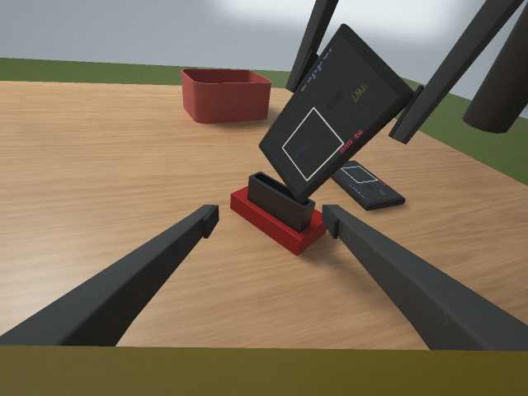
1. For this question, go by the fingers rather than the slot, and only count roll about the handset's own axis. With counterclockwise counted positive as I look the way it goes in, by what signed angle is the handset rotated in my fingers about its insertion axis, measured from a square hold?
3°
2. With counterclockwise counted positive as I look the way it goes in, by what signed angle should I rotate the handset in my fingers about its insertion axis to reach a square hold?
-3°
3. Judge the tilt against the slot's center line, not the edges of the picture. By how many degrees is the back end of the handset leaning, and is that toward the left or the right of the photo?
25°, toward the right.
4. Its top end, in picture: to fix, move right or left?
left
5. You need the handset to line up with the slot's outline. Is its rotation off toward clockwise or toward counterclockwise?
It's off toward clockwise.
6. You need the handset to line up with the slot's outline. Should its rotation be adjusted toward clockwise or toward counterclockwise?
It should be adjusted toward counterclockwise.
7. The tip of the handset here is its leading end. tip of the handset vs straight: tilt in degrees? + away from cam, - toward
+11°
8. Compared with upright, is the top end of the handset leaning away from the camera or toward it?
toward
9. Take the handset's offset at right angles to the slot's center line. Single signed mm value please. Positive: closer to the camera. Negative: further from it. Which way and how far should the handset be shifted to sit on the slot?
-18.0
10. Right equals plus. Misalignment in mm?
-2.3 mm
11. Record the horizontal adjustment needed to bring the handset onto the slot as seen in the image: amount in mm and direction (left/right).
2.3 mm right
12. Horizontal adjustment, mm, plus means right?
2.3 mm
